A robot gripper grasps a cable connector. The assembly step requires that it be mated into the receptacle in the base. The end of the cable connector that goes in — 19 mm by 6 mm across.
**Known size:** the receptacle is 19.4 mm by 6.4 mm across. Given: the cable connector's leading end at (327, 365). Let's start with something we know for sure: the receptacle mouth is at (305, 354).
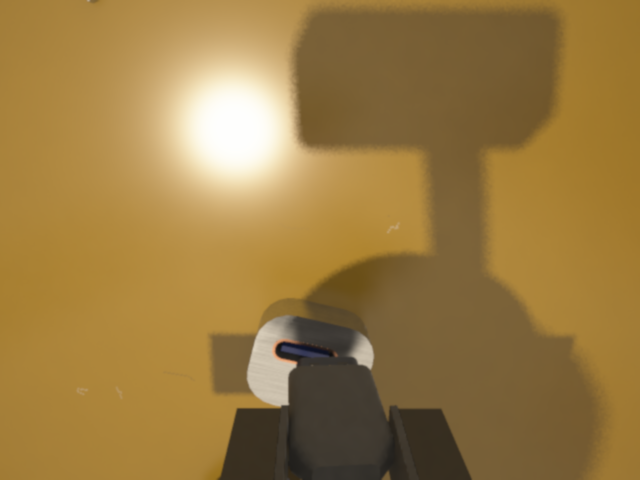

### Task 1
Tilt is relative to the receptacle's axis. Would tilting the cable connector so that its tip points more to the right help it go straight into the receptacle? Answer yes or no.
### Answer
yes

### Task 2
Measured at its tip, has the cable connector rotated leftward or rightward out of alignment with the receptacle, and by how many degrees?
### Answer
Leftward, 3°

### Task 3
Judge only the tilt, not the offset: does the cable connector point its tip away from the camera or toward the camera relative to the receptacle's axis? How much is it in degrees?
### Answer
toward, 1°

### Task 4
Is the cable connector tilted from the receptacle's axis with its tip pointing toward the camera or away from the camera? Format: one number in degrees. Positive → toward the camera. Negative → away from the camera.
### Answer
1

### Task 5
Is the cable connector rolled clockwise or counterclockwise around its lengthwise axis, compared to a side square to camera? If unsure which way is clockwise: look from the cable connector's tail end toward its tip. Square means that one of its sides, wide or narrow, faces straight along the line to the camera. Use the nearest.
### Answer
clockwise

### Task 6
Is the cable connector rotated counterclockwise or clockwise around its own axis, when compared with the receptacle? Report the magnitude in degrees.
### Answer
counterclockwise, 14°

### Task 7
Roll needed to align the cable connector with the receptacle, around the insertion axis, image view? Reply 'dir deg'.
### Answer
cw 14

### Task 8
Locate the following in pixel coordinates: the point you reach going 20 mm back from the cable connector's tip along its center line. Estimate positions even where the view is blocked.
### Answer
(334, 409)

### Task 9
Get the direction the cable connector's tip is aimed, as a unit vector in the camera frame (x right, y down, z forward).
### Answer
[-0.08, -0.29, 0.95]

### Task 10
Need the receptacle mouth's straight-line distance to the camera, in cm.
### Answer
13.5 cm

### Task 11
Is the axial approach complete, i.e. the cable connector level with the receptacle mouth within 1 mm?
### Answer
no

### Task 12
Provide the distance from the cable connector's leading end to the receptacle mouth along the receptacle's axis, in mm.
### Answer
4.6 mm

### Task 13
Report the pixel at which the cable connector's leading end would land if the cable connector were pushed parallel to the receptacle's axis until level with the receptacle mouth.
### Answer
(326, 356)

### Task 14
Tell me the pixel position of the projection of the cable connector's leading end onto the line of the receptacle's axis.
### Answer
(305, 363)

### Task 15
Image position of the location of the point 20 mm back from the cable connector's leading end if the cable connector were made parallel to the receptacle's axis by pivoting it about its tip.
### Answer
(330, 409)
